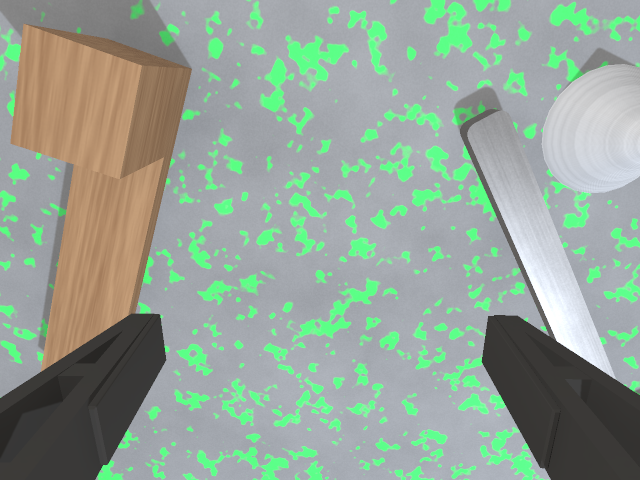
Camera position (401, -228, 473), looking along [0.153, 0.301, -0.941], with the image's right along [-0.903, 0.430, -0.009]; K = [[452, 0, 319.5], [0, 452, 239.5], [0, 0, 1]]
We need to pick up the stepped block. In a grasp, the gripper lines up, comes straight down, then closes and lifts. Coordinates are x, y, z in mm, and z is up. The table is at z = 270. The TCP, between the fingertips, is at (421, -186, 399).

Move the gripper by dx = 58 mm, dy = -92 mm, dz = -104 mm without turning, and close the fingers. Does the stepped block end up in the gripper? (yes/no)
no

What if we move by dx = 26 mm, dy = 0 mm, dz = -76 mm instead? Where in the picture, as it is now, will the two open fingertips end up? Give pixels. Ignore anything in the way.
(173, 249) and (343, 249)
